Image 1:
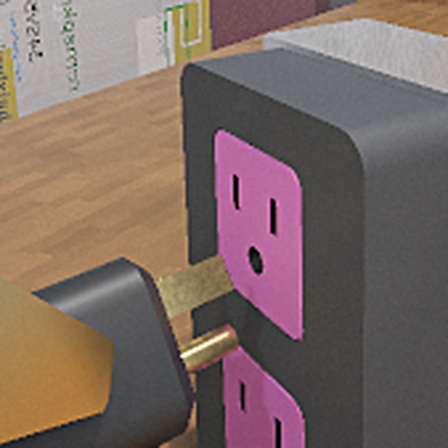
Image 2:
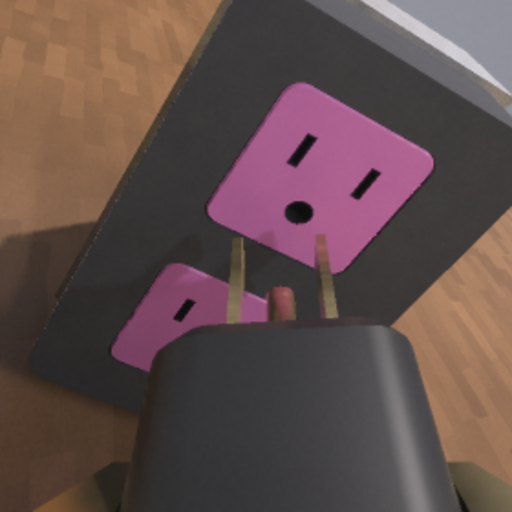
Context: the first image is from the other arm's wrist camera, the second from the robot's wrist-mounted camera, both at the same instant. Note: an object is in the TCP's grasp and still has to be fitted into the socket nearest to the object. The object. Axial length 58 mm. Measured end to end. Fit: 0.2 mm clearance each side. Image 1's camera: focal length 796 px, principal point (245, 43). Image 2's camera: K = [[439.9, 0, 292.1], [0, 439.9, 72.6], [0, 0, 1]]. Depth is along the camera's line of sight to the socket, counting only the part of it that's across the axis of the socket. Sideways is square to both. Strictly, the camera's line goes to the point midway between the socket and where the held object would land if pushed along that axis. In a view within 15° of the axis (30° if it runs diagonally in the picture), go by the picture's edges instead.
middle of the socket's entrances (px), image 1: (254, 230)
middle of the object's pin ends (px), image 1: (221, 304)
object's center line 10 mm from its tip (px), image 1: (173, 326)
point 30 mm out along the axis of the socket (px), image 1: (95, 278)
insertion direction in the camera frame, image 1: [0.86, -0.14, 0.49]
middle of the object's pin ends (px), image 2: (279, 269)
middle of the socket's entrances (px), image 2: (317, 189)
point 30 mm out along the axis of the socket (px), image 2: (331, 366)
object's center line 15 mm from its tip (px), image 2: (283, 366)
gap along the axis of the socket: 7.5 mm
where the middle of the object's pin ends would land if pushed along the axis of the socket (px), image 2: (280, 236)
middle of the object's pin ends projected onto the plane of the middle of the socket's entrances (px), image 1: (256, 292)

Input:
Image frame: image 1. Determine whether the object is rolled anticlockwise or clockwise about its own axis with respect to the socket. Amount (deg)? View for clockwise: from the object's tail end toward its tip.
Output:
32° anticlockwise

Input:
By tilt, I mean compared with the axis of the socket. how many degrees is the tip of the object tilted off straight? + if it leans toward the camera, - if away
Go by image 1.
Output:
-3°

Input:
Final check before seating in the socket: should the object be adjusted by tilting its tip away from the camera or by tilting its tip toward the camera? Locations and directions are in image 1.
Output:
It should be adjusted by tilting its tip 3° toward the camera.

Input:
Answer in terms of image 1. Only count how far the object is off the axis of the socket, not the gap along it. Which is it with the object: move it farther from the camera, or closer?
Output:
Move it closer to the camera, 6.4 mm.

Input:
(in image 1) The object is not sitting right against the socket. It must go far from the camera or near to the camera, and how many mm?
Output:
Near to the camera, by 6.4 mm.

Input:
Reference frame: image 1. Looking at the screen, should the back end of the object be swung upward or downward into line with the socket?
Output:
upward

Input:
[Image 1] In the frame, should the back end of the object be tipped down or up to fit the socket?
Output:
up
